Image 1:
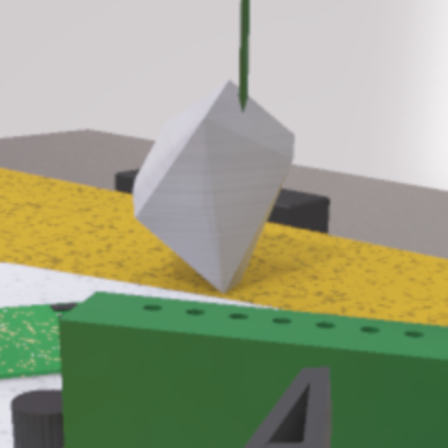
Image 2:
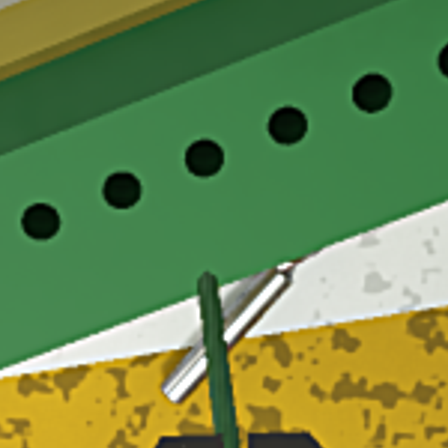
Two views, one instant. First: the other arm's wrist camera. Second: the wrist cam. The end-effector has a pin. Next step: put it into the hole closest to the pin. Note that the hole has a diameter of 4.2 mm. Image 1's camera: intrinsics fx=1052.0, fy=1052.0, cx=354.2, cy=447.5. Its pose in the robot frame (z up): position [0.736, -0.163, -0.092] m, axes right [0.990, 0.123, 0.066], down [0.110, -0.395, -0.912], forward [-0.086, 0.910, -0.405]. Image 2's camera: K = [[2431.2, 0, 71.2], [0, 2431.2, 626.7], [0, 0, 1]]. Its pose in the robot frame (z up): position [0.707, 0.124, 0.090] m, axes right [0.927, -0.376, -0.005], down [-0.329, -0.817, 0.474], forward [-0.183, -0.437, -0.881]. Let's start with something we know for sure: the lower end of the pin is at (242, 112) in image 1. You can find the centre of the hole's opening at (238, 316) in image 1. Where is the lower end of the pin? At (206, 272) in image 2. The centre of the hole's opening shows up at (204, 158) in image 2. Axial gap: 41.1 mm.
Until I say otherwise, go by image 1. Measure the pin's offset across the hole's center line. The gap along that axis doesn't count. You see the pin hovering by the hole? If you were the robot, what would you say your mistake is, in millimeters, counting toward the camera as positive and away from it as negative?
-2.8 mm
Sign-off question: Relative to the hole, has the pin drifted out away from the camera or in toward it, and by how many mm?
Out away from the camera, 2.8 mm
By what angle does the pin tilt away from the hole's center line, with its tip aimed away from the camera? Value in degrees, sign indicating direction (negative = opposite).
0
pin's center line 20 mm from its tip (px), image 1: (245, 3)
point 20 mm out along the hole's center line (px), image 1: (240, 222)
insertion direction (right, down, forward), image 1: [-0.07, 0.91, 0.41]
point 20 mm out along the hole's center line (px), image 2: (213, 220)
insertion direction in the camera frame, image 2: [0.01, -0.47, 0.88]
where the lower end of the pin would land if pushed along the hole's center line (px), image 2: (189, 137)
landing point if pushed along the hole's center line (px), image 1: (238, 312)
